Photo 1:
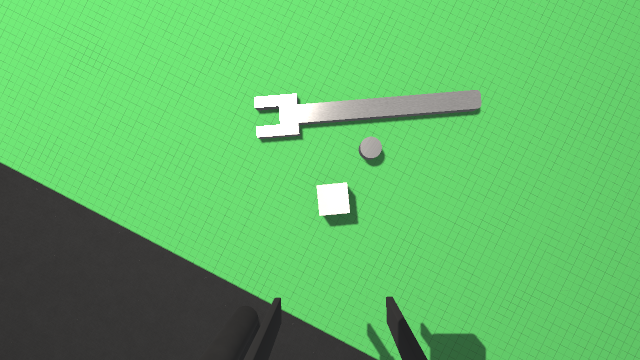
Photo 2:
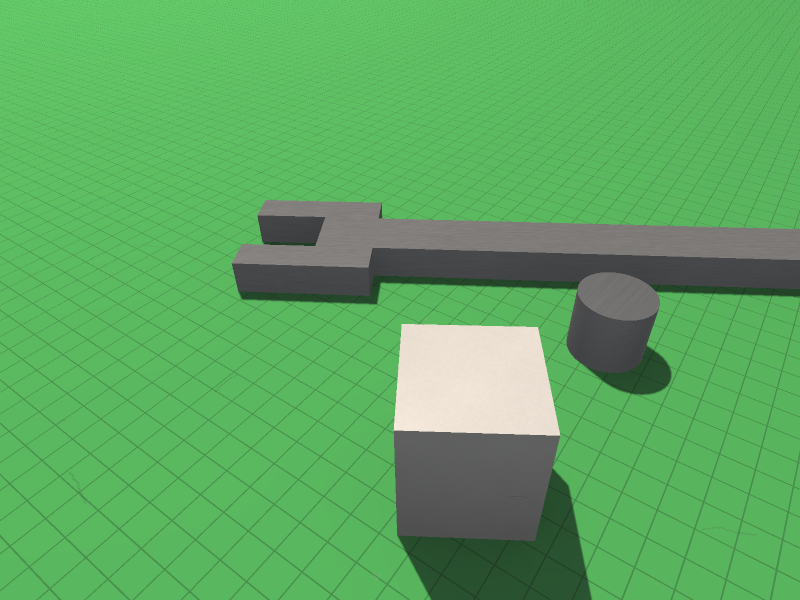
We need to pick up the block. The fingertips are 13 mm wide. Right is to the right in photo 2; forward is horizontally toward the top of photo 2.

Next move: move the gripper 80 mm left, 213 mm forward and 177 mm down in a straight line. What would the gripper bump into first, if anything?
Nothing
